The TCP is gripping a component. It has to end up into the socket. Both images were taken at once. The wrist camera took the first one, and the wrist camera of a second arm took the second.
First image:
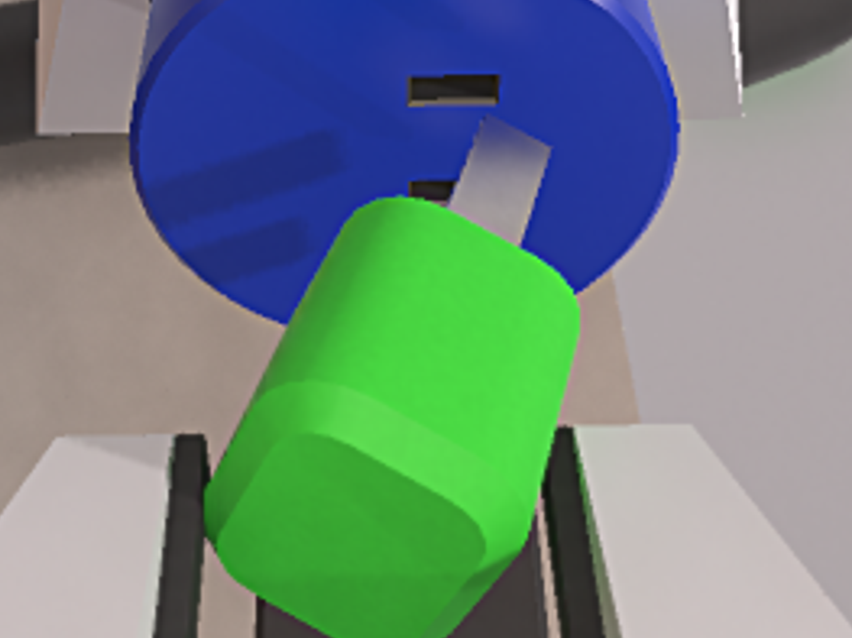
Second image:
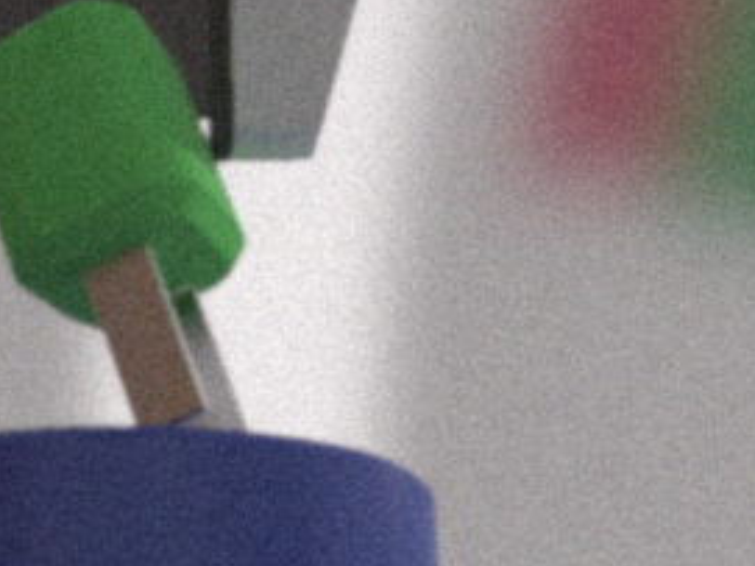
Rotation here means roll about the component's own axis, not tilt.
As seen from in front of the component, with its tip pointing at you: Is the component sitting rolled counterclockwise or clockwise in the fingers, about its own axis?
counterclockwise

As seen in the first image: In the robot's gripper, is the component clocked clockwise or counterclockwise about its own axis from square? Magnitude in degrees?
24.1 degrees clockwise

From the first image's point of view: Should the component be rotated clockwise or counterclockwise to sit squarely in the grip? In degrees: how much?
24.1 degrees counterclockwise

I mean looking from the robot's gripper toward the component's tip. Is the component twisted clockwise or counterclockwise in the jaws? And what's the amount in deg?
24.1 degrees clockwise
